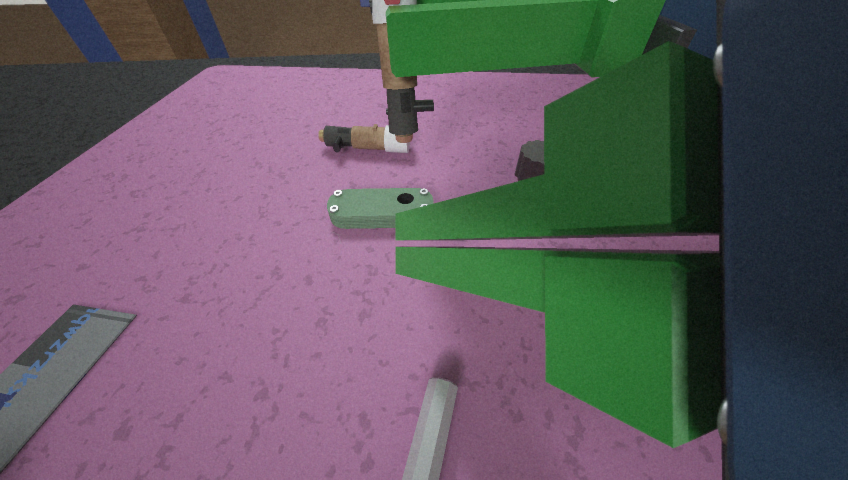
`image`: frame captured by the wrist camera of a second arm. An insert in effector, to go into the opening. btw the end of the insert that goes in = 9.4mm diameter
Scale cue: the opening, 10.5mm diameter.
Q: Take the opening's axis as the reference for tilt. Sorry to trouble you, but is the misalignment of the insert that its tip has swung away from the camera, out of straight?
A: No

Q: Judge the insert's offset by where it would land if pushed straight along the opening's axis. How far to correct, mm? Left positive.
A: 1 mm

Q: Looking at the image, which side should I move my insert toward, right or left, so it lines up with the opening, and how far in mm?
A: Left, 1 mm

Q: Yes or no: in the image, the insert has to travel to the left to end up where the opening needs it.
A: Yes

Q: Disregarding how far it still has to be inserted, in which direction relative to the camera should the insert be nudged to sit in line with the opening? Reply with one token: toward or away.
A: toward

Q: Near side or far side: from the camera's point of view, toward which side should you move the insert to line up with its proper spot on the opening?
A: Near side
